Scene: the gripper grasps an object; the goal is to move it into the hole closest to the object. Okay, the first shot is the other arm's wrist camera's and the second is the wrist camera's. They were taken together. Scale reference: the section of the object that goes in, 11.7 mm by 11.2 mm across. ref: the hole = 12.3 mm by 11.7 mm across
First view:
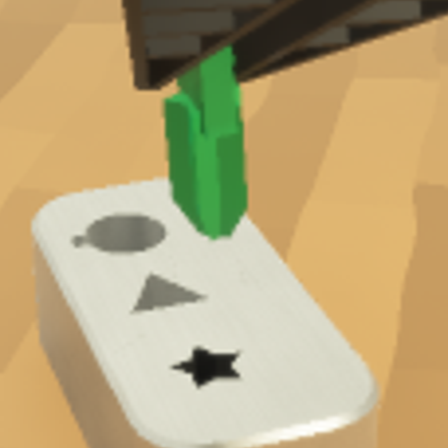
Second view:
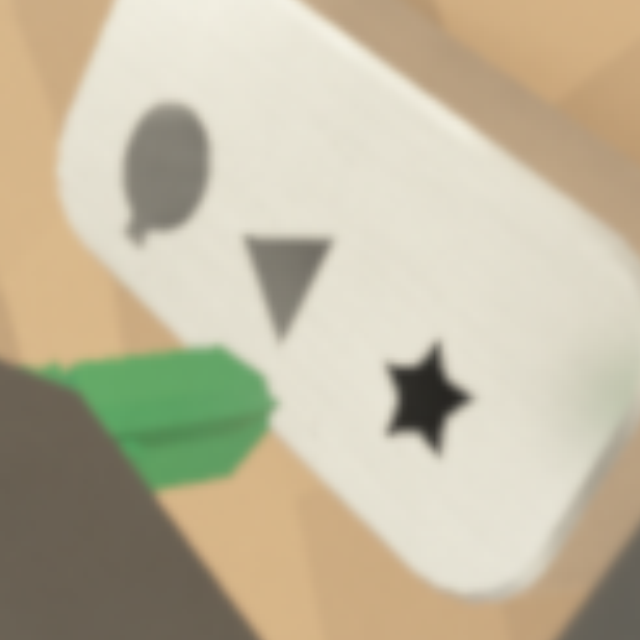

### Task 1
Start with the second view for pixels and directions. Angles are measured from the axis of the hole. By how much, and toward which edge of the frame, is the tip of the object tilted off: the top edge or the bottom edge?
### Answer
6° toward the top edge

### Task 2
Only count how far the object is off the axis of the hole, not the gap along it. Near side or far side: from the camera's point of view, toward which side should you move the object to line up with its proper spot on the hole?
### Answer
Far side

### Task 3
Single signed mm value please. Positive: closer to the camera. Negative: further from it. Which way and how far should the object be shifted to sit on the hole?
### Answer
-1.9

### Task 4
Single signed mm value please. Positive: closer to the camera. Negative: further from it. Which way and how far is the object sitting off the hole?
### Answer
1.9
